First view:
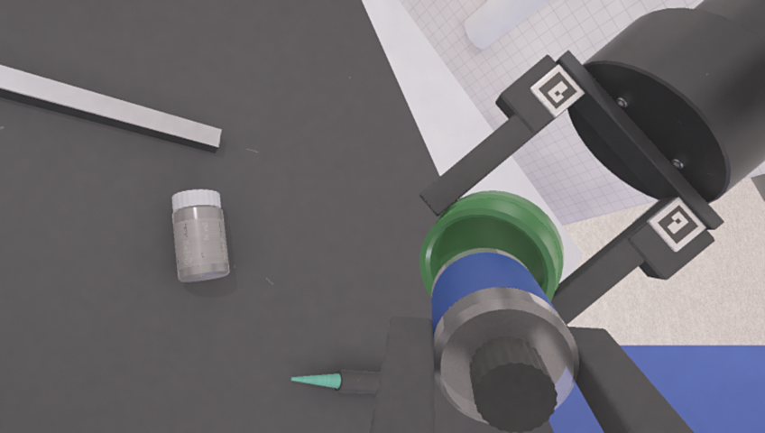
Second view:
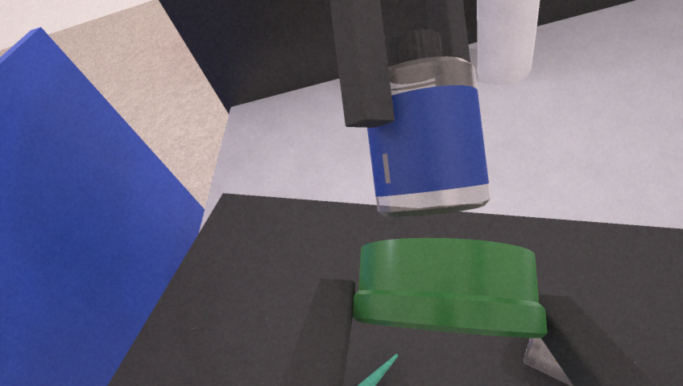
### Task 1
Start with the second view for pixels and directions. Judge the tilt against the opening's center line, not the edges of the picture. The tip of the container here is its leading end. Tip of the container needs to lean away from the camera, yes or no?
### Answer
No
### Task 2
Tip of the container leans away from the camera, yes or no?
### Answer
Yes
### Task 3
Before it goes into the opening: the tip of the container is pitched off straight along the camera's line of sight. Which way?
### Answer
Away from the lens
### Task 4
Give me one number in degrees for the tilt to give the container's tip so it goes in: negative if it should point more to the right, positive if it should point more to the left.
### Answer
+6.6°
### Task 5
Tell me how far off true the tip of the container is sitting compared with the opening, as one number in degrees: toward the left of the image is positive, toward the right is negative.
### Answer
-6.6°
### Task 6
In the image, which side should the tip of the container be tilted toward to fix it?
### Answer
Left
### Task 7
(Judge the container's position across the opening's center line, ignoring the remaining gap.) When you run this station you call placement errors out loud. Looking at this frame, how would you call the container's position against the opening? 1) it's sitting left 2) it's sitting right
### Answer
1
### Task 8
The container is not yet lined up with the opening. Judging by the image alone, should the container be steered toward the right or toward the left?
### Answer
Toward the right
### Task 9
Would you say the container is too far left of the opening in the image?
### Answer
Yes
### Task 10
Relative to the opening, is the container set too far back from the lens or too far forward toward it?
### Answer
Too far forward toward the lens, 2.1 mm.
